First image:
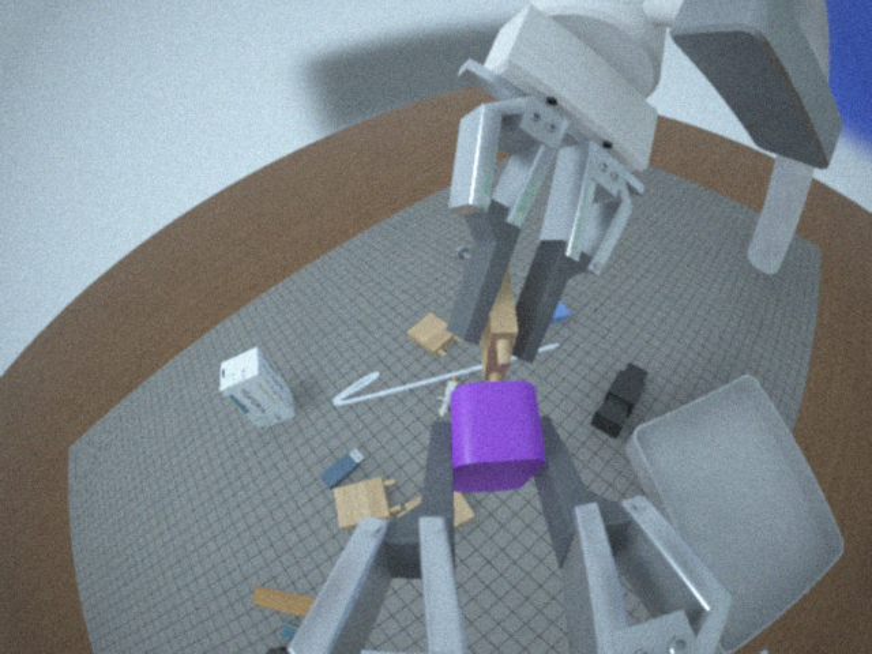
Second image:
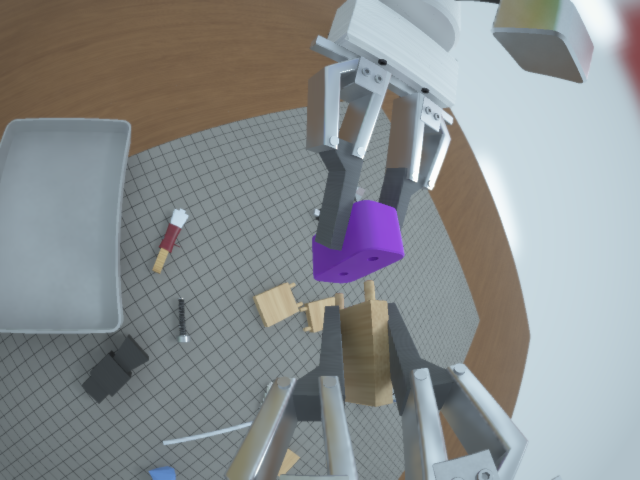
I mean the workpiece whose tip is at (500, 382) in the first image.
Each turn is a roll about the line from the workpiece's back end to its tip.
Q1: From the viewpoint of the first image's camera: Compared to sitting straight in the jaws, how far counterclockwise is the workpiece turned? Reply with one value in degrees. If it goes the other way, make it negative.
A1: 31
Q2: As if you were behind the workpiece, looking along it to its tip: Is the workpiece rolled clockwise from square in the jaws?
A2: yes
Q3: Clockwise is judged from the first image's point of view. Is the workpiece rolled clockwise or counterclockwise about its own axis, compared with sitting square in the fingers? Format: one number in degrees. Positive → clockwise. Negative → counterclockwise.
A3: -31
